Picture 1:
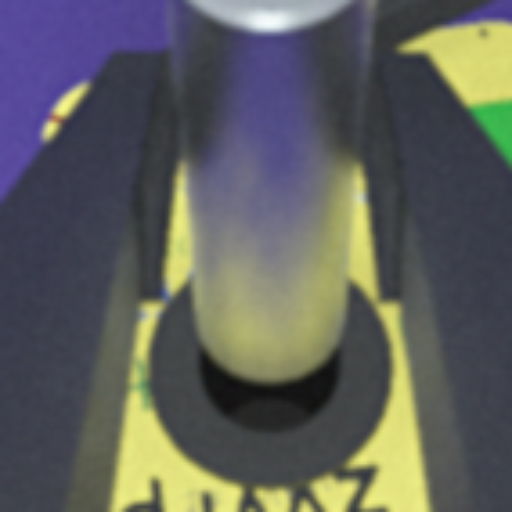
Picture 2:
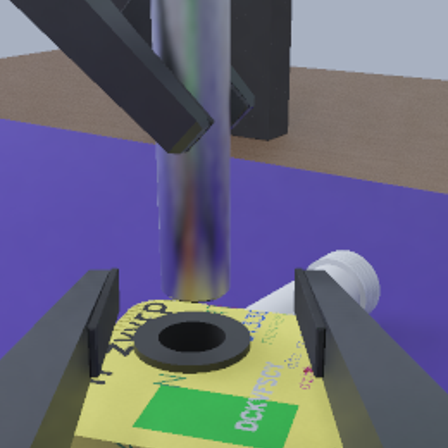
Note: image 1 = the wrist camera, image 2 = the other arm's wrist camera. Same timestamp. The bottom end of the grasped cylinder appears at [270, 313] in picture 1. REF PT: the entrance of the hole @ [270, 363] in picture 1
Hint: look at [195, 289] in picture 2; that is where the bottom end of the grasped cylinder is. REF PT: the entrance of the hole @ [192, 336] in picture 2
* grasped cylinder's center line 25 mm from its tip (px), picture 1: [270, 209]
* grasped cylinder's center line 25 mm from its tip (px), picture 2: [193, 178]
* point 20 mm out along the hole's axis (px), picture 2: [190, 253]
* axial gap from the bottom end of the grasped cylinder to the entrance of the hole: 11.7 mm
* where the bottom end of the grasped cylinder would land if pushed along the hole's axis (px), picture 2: [196, 337]
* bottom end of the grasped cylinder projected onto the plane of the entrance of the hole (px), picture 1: [270, 353]
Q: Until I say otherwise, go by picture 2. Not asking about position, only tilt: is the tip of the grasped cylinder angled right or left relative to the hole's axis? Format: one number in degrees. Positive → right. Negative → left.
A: 0
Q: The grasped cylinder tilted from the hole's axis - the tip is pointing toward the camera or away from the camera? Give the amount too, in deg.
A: 0°
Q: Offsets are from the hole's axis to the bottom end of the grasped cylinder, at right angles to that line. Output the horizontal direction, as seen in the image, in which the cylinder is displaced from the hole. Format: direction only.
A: right
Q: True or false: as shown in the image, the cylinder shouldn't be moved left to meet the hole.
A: False
